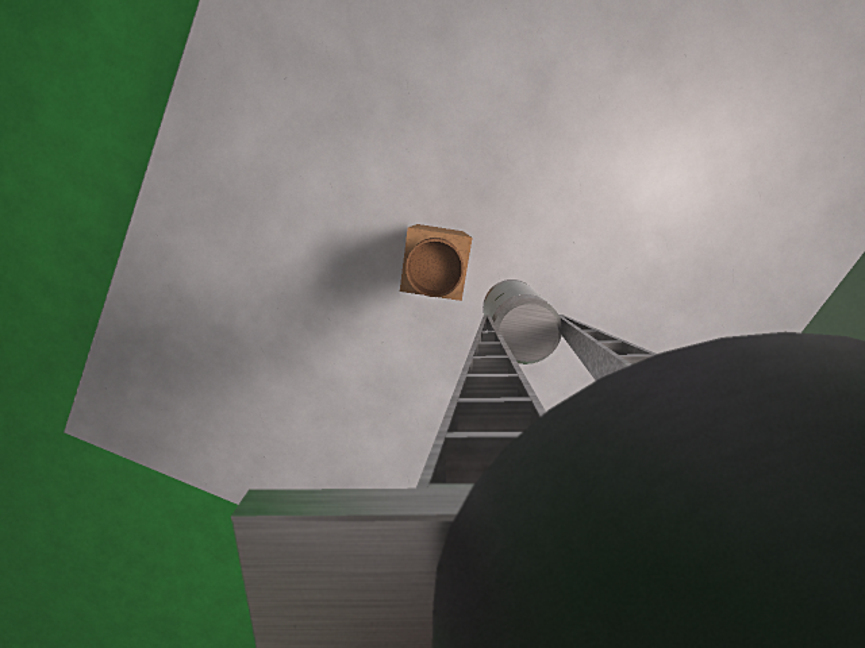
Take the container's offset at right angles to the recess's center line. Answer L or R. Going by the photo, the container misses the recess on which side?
R

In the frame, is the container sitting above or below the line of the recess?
Below

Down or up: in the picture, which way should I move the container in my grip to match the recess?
up

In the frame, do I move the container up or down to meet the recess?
up
